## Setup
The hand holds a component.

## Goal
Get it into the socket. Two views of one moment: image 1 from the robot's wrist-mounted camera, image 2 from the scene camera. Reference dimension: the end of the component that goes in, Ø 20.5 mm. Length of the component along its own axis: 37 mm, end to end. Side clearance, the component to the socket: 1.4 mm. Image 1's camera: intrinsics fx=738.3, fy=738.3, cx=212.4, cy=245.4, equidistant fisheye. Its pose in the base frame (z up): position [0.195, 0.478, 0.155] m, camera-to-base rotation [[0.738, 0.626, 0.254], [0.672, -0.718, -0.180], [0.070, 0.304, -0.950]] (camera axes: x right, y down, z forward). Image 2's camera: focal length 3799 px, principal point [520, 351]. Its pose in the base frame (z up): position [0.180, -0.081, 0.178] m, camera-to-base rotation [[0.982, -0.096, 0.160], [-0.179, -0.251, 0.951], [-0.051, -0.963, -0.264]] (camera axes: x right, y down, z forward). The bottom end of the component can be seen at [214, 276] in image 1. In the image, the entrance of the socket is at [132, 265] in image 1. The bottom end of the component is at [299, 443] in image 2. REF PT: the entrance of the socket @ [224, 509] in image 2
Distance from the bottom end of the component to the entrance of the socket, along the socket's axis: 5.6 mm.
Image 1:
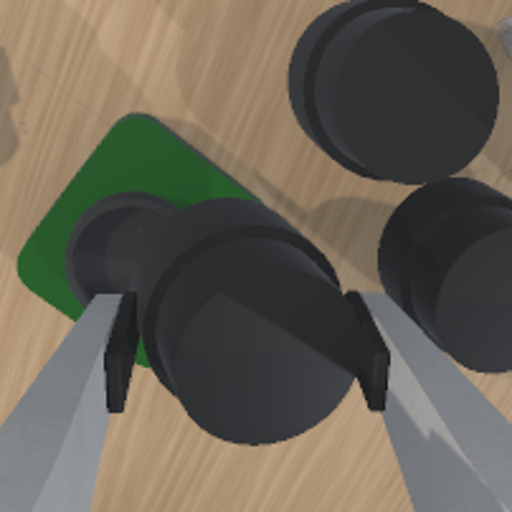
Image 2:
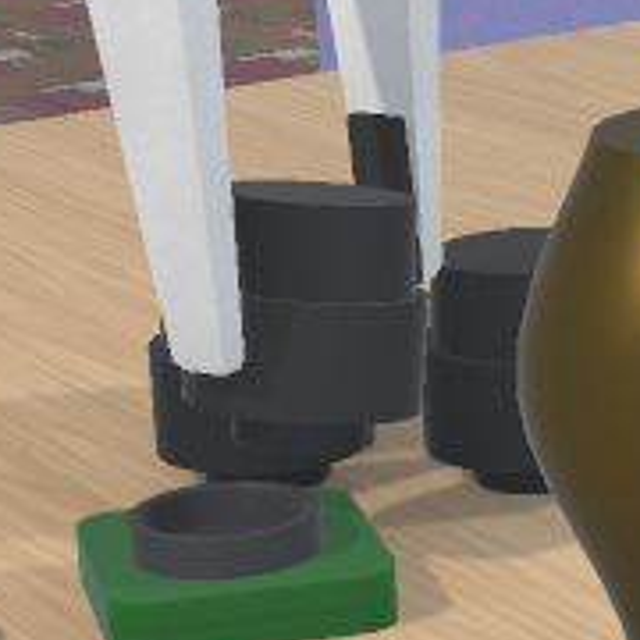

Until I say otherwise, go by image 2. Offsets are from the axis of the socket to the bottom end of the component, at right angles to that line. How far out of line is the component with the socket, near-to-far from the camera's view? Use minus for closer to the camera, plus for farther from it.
+11 mm

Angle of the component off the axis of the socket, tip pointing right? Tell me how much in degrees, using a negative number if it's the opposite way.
-7

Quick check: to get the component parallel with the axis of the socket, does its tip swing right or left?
right

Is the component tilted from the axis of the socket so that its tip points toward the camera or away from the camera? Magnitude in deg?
toward, 6°

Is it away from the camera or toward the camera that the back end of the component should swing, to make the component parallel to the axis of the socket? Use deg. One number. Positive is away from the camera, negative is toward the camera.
-6
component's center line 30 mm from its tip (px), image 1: [258, 343]
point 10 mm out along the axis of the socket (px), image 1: [130, 282]
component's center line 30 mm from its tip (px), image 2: [311, 239]
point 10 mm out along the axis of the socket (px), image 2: [219, 442]
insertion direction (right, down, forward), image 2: [0.05, 0.96, 0.26]
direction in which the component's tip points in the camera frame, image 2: [-0.07, 0.99, 0.15]
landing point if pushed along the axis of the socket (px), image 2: [302, 480]
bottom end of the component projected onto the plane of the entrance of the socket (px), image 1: [212, 267]

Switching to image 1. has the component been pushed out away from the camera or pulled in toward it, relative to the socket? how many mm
pushed out away from the camera, 1 mm
